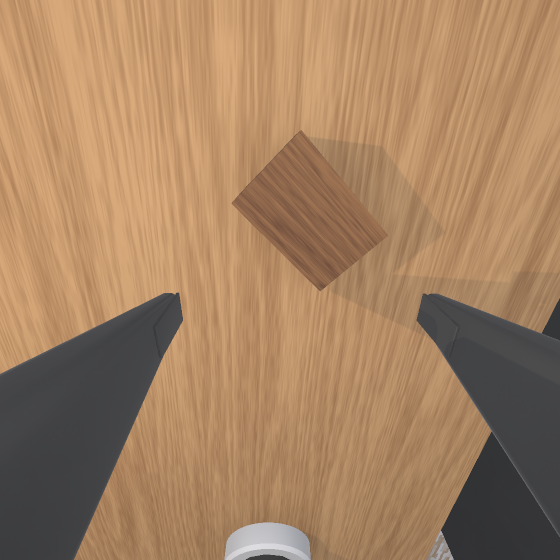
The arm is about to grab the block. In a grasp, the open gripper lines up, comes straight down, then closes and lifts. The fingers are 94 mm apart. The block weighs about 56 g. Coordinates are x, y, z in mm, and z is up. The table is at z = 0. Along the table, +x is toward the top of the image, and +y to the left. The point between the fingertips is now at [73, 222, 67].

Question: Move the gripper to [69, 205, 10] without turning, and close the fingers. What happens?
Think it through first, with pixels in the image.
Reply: Open fingertips: [240, 264] and [402, 264]
Their height above the table: 10 mm
Way in: clear.
The fingers overlap it by 28 mm from their tips.
They meet a corner or a slope.
That's too steep for friction to hold.
Answer: It slips out as the fingers close.

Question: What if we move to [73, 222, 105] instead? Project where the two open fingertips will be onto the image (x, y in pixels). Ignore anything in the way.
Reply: [137, 377] and [483, 376]

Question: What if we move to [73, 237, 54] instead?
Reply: [154, 292] and [371, 293]

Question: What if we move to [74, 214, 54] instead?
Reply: [208, 290] and [424, 290]

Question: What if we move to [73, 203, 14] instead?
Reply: [243, 260] and [410, 260]

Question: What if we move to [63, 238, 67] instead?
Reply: [145, 328] and [376, 328]

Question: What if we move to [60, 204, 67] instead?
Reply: [229, 333] and [456, 333]

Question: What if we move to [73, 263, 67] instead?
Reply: [76, 307] and [316, 307]

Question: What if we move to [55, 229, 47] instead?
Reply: [185, 319] and [379, 319]
